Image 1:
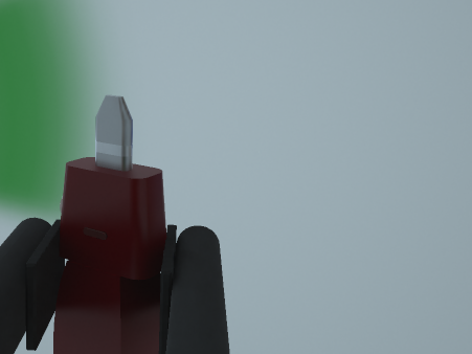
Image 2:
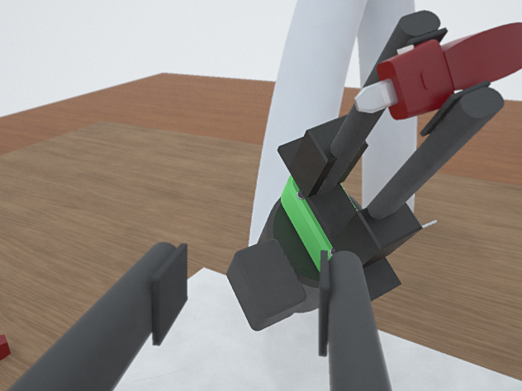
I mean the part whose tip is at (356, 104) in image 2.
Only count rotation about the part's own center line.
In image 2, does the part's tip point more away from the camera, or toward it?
Toward
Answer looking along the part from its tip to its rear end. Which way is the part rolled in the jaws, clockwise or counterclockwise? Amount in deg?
Clockwise, 29°
